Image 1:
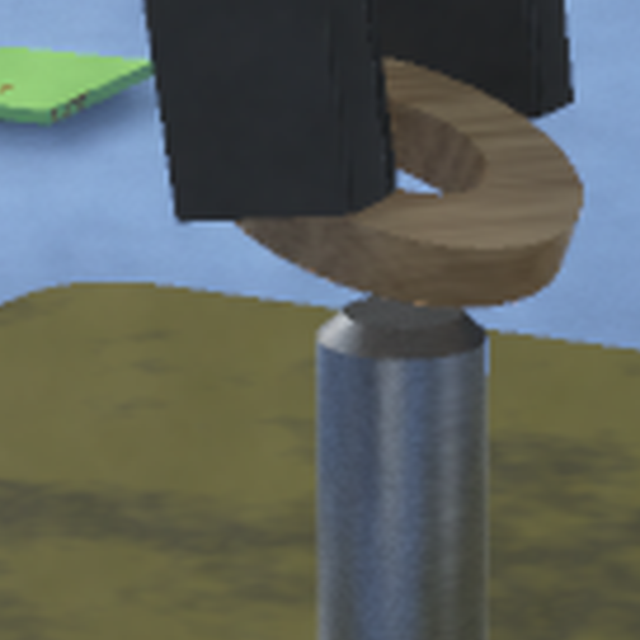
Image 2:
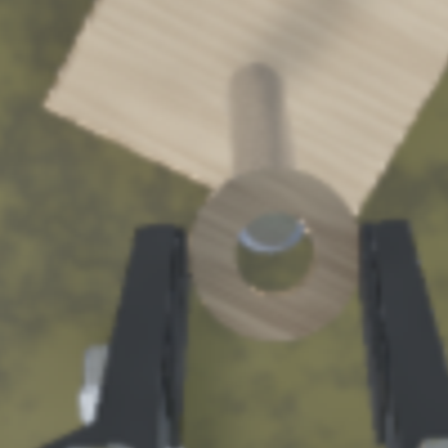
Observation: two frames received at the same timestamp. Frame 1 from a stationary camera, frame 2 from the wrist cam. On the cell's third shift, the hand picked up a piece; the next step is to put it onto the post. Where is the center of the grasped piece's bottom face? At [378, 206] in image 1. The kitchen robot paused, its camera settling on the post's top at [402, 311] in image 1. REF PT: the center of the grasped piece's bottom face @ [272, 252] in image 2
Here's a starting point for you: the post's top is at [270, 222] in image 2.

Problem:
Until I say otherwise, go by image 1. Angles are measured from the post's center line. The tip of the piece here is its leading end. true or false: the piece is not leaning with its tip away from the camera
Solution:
false

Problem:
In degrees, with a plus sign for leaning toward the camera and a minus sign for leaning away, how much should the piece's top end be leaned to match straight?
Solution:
-13°

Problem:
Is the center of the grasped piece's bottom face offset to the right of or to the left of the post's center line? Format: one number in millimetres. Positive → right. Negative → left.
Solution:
-1.4

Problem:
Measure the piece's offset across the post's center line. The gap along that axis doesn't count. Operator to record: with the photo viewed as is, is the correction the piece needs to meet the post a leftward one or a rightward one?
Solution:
Rightward

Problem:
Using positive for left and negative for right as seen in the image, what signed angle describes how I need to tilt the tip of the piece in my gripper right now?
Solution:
-16°

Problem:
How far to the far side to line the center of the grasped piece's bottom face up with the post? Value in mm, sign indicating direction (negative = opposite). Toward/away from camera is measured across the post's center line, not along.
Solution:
-0.6

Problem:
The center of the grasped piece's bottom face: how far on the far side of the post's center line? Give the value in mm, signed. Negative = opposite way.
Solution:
0.6

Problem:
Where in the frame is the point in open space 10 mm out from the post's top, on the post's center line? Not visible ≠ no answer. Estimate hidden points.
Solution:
[402, 146]

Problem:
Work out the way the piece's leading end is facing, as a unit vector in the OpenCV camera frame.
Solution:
[-0.25, 0.85, 0.46]

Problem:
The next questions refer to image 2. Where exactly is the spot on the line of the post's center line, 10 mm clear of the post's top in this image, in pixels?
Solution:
[274, 253]

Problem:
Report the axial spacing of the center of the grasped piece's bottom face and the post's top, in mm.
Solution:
6.2 mm

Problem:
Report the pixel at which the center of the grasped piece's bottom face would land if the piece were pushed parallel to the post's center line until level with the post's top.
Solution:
[270, 233]

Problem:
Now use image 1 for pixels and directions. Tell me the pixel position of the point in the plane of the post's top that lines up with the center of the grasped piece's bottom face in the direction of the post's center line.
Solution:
[378, 308]
